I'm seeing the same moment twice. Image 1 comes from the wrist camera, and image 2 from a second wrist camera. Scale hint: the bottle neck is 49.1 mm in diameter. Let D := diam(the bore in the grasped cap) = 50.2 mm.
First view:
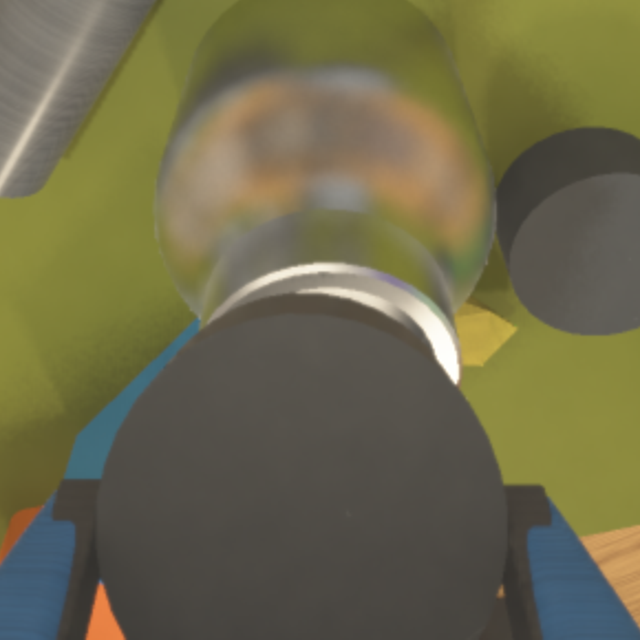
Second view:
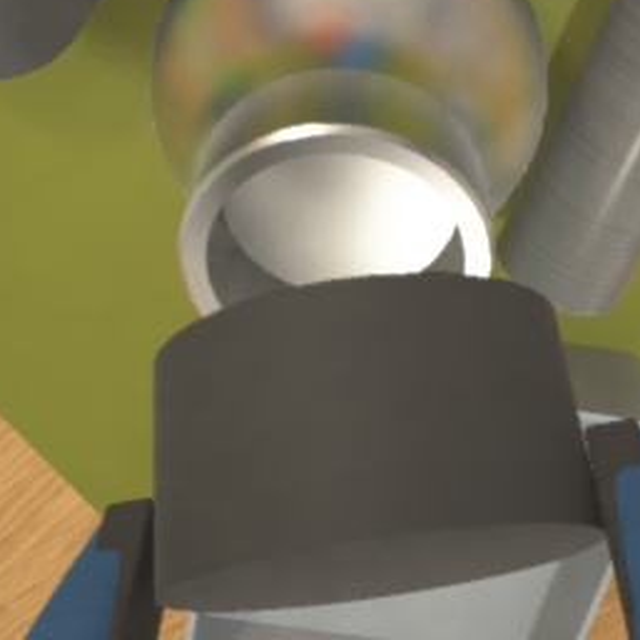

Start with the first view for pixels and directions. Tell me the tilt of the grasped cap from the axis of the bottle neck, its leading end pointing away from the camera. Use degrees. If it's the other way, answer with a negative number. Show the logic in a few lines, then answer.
If it were straight, the grasped cap would be seen about 47° from end-on
It's seen about 16° from end-on
Its rear end leans 47 - 16 = 31° toward the camera, so its leading end points away from the camera
So: 31
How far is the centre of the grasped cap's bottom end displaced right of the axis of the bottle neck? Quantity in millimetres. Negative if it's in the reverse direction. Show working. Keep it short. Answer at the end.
Leading end at (305, 463), bottle neck at (327, 378)
Gap along the axis ≈ 19.5 mm
Pushed straight on, it lands at (305, 378)
Its miss has a component of 22.0 px left
Scale that way ≈ 5.51 px/mm
Offset = 22.0 / 5.51 = 4.0 mm
So: -4.0
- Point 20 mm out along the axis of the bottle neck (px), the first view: (329, 465)
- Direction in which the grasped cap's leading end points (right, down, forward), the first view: [0.01, 0.10, 1.00]
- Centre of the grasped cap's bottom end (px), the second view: (357, 348)
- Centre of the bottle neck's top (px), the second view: (336, 264)
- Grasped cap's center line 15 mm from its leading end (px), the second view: (371, 464)
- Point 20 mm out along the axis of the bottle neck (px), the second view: (329, 357)
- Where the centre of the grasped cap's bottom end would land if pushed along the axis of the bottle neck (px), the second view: (361, 259)
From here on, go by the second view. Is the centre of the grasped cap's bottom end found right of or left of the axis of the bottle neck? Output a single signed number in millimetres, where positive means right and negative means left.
3.8
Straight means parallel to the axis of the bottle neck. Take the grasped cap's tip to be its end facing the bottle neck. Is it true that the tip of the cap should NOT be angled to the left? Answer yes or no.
yes
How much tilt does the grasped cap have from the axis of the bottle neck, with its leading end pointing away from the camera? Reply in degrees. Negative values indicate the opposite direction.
-30
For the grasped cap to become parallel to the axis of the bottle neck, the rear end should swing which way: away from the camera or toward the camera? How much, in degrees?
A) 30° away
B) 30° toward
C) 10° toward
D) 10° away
B
